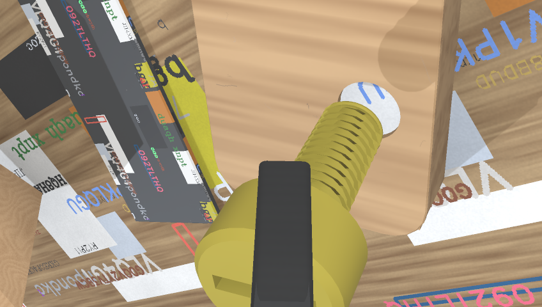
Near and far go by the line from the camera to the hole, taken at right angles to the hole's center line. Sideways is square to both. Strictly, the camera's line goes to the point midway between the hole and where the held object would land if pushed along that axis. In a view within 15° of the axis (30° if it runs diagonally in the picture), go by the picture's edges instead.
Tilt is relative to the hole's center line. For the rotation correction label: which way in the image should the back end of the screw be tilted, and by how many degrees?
Left, 5°
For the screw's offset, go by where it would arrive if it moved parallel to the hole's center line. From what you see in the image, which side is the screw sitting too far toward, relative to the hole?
The left
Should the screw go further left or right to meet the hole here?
right
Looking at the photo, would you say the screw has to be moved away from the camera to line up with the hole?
Yes
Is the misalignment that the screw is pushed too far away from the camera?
No
